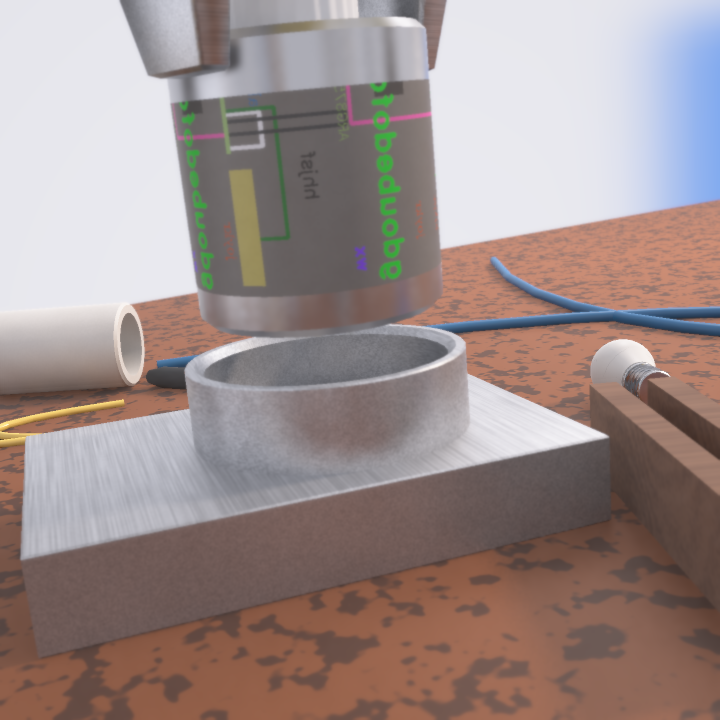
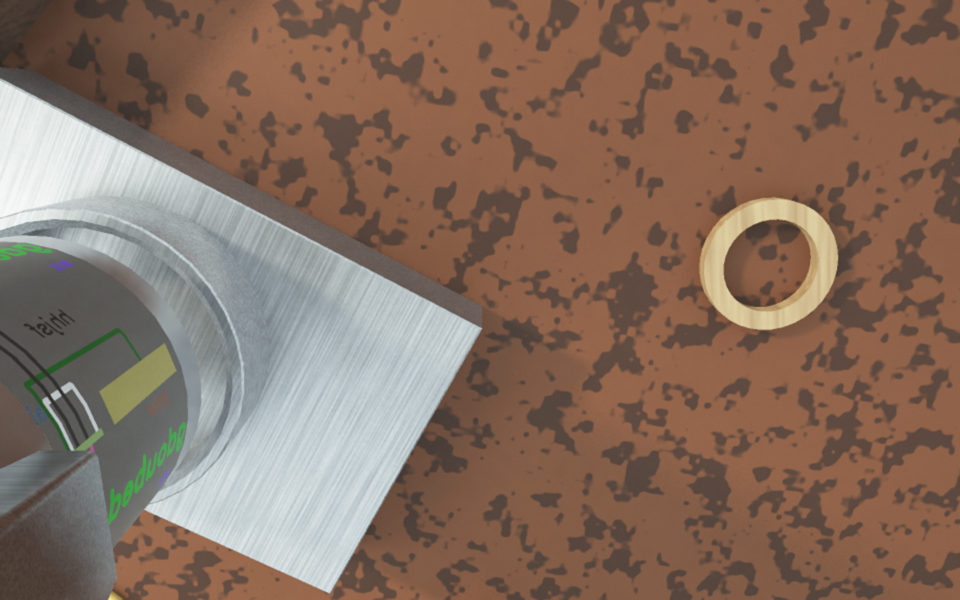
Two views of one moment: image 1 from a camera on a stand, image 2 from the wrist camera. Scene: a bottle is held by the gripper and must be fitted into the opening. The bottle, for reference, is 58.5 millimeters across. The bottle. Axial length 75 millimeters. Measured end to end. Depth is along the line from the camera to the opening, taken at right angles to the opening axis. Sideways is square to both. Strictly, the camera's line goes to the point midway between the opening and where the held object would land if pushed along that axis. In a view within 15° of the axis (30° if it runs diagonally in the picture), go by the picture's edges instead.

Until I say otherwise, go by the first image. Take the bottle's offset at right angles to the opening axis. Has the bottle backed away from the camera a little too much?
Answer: No
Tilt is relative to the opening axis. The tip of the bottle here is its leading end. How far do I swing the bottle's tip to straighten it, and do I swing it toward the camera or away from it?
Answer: 3°, toward the camera
